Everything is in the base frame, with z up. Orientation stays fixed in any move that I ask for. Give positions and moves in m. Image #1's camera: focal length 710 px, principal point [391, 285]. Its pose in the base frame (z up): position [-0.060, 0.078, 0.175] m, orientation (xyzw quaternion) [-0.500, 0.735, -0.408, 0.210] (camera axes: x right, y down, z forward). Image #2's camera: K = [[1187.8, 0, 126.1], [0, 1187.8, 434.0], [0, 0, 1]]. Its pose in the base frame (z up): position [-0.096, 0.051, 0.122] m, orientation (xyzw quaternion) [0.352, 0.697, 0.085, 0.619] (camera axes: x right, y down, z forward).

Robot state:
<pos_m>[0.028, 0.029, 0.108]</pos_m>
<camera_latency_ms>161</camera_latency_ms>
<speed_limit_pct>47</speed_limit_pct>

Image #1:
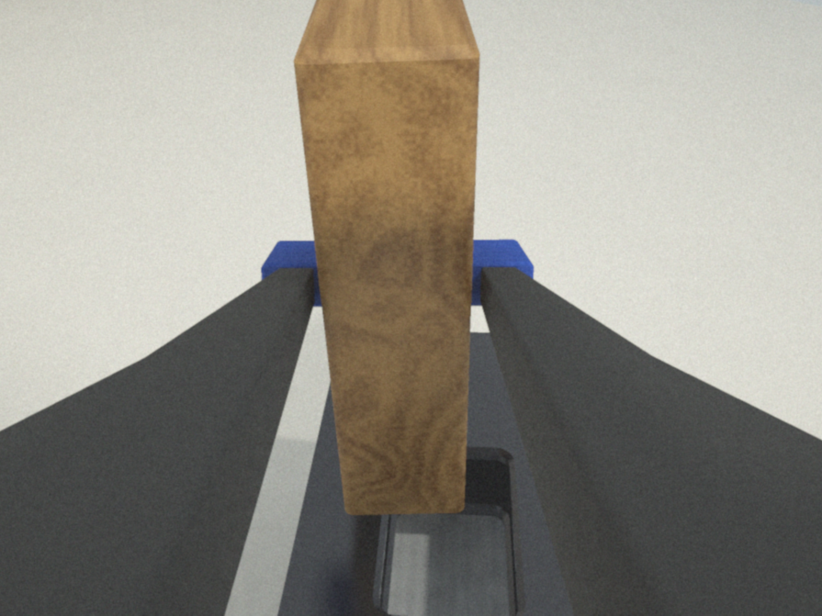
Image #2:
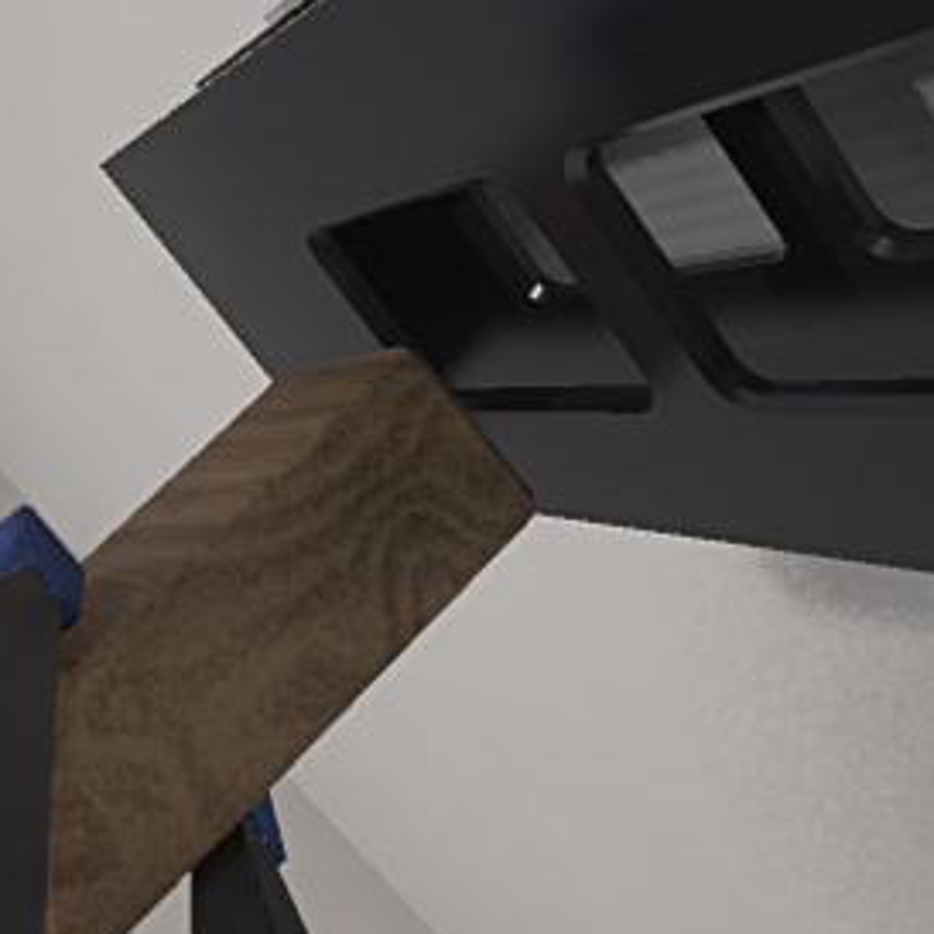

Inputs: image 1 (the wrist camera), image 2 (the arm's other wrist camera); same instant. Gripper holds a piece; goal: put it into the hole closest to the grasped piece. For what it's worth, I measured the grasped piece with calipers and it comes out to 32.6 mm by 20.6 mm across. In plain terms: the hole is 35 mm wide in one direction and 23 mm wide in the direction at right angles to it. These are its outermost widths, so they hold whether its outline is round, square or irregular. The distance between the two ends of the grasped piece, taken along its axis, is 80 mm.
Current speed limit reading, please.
47%
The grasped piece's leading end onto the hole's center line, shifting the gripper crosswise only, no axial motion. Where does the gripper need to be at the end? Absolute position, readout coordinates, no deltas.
[0.014, 0.027, 0.109]
